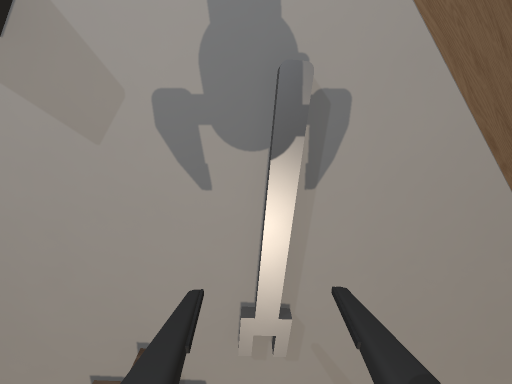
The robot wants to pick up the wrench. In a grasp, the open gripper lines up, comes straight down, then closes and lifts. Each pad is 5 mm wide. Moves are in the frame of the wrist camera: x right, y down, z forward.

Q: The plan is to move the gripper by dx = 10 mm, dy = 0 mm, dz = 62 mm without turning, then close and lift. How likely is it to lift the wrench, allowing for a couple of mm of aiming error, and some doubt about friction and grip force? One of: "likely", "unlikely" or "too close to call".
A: unlikely

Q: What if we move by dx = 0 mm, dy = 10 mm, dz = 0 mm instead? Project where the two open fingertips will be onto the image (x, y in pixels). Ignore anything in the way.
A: (204, 308) and (331, 306)

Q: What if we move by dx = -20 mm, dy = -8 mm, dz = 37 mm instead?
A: (188, 259) and (289, 257)

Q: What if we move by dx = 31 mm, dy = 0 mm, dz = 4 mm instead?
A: (255, 288) and (379, 286)

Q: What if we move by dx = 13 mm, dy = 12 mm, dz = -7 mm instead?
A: (224, 319) and (358, 316)
